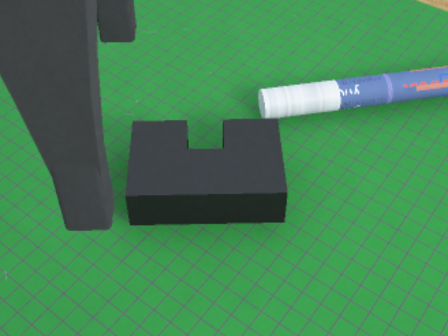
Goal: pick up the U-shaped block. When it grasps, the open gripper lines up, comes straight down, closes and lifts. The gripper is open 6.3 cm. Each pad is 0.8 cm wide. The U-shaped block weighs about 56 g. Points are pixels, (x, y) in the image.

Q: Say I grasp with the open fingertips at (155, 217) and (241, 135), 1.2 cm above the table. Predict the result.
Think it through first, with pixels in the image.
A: Way in: a finger hits the U-shaped block at (252, 125).
Answer: A finger hits the U-shaped block on the way in.
